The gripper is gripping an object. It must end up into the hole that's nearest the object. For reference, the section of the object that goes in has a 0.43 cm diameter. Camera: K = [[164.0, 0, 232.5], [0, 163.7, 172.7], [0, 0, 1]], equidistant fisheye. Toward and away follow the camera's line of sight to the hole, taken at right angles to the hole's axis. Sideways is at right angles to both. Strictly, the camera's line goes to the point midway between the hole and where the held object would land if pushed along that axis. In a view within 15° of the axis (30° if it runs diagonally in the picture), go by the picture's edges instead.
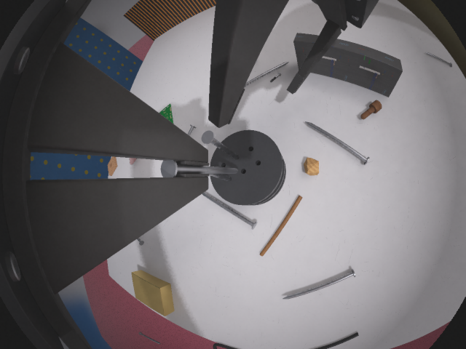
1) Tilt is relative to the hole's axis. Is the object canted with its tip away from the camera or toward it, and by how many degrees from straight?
Tip away from the camera, 5°

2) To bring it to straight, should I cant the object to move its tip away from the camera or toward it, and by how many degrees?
Tip toward the camera, 5°

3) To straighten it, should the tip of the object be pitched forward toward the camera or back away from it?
The tip should be pitched forward toward the camera.

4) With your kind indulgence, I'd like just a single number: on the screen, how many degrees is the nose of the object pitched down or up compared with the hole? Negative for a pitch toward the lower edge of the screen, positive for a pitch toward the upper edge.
+9°

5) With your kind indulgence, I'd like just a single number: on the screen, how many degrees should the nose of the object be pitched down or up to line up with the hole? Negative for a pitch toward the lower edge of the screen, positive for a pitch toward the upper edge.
-9°

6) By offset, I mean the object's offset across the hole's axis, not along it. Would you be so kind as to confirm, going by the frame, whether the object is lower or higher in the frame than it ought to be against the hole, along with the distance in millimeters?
Lower, 1.8 mm
